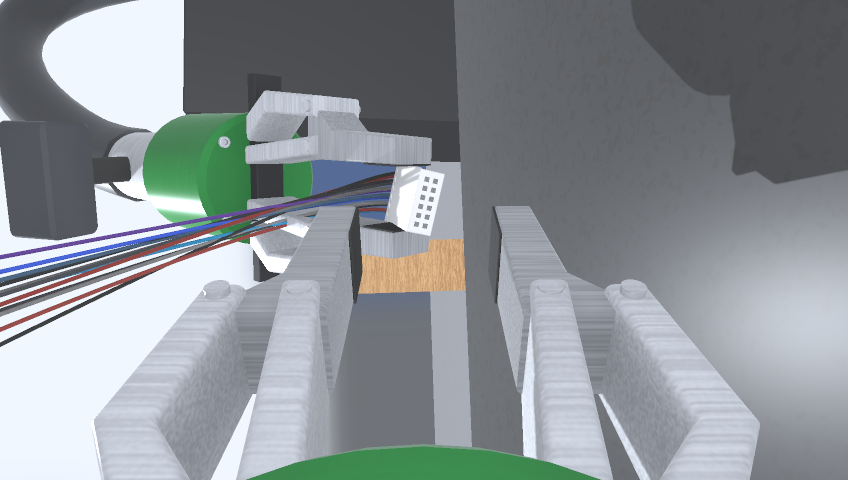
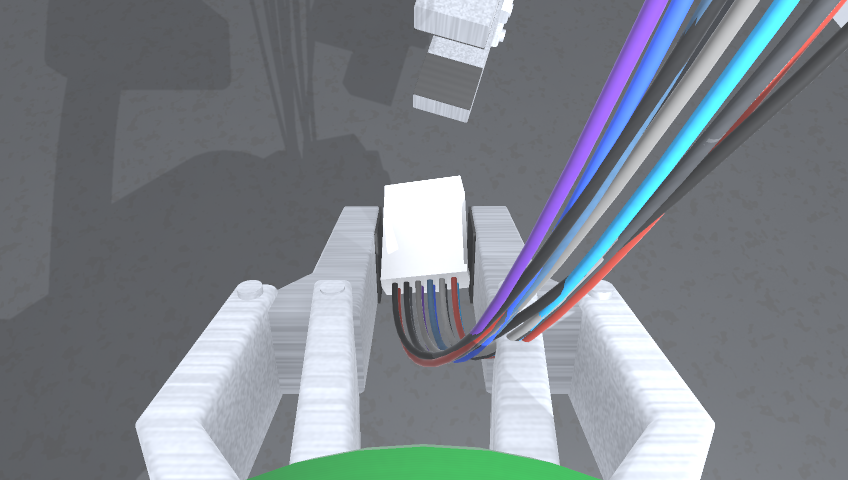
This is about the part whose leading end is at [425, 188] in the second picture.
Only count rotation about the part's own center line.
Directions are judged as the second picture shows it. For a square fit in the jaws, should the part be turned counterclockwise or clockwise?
clockwise
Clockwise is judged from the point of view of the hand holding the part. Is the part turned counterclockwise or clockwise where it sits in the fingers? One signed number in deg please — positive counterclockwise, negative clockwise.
12.1
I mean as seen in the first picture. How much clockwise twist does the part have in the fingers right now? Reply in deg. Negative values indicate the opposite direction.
12.1
